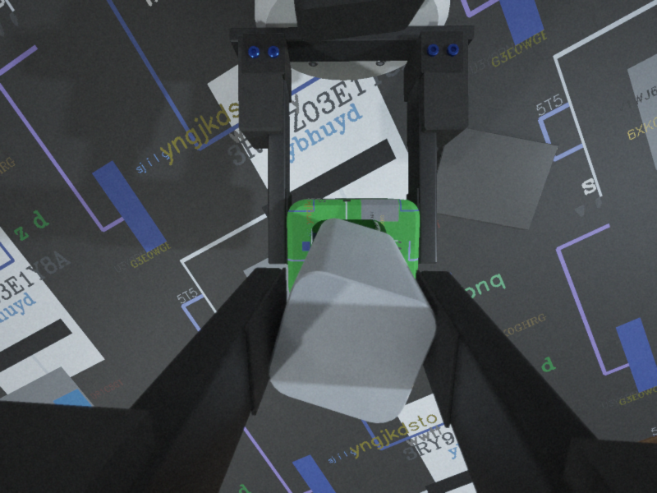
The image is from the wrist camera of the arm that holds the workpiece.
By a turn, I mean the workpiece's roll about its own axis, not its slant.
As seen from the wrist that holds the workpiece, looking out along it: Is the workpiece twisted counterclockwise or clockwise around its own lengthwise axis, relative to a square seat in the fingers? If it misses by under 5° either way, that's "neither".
Clockwise
